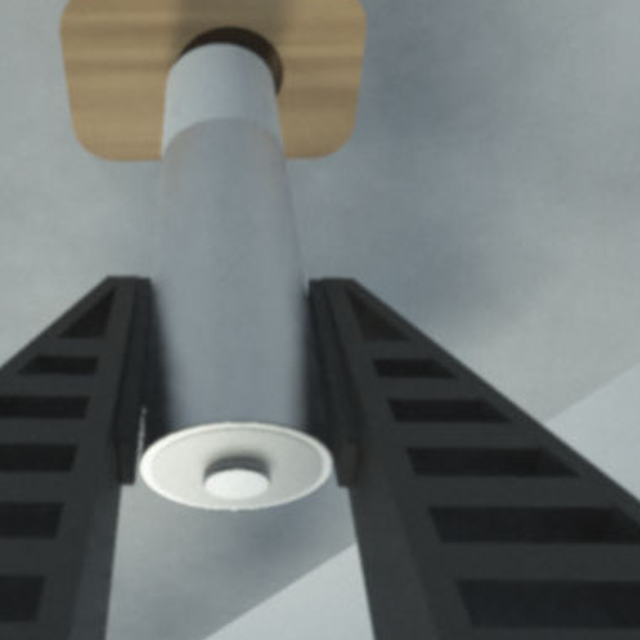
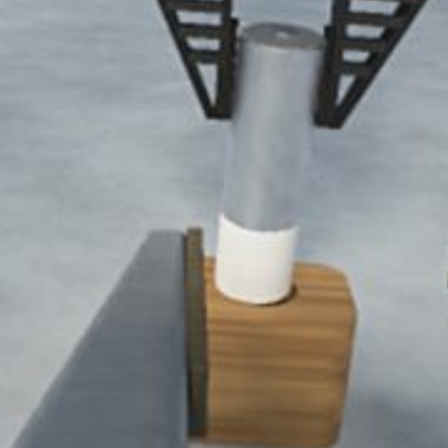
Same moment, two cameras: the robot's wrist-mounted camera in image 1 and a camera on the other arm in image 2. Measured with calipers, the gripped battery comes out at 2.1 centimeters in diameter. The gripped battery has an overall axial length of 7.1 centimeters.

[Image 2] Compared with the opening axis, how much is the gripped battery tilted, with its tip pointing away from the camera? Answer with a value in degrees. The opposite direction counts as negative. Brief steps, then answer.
If it were straight, the gripped battery would be seen about 65° from end-on
It's seen about 58° from end-on
Its tail end leans 65 - 58 = 7° toward the camera, so its tip points away from the camera
Final answer: 7

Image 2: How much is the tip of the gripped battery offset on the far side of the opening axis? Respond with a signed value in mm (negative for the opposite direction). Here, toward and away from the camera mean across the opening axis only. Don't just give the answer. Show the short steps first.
Image 2: tip at [252, 283], opening at [258, 287]
Image 1: tip at [219, 88], opening at [228, 76]
Let g be the gap along the axis, d the offset away from image 2's camera, and s the offset to the right in image 2
s ≈ -1.7 mm
In image 2 it looks 1.1 mm out along the axis: 0.9 g + 0.43 d = 1.1
In image 1 it looks 2.2 mm out along the axis: 0.48 g - 0.87 d + 0.12 s = 2.2
Solving: g = 2.0 mm, d = -1.7 mm
Final answer: -1.7

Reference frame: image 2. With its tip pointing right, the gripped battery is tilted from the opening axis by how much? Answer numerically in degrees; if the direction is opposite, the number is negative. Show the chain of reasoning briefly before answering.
Tip at [252, 283]
50 mm back along its center line: [273, 113]
If it were straight, that would be at [270, 105]
The difference has a component of 3.8 px right
At about 3.99 px/mm, that's 3.8 / 3.99 = 1.0 mm
Its tail end leans asin(1.0 / 50) = 1° that way, so its tip points left
Final answer: -1

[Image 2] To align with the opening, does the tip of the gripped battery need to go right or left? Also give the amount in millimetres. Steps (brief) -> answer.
Tip at [252, 283], opening at [258, 287]
Gap along the axis ≈ 2.0 mm
Pushed straight in, it lands at [251, 289]
Its miss has a component of 6.2 px left
Scale that way ≈ 3.62 px/mm
Offset = 6.2 / 3.62 = 1.7 mm
Final answer: right, 1.7 mm
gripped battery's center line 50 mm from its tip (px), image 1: [229, 310]
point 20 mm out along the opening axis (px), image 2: [265, 220]
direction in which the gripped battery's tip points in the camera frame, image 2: [-0.09, 0.86, 0.51]
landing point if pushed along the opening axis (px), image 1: [219, 83]

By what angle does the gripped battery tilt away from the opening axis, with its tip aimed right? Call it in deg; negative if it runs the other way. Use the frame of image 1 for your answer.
0
